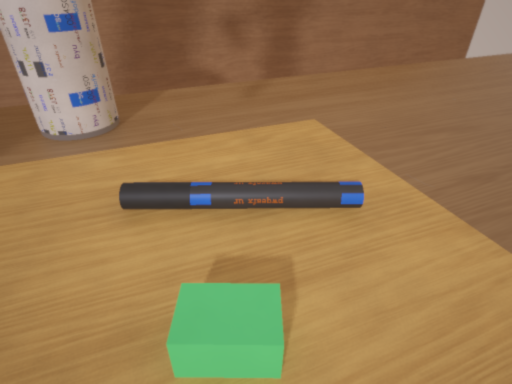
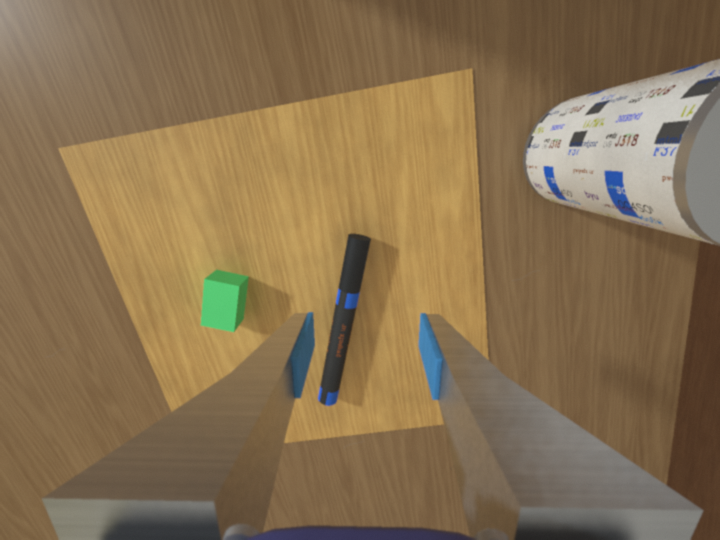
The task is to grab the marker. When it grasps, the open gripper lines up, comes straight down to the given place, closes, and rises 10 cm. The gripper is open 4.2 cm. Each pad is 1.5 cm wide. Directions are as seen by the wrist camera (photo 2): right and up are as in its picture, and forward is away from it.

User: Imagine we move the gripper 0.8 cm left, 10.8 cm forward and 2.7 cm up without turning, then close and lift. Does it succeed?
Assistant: Yes.

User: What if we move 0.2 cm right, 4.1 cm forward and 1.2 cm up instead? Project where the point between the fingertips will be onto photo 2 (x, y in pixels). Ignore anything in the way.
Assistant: (369, 292)

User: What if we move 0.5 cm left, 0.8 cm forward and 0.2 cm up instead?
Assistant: (353, 322)
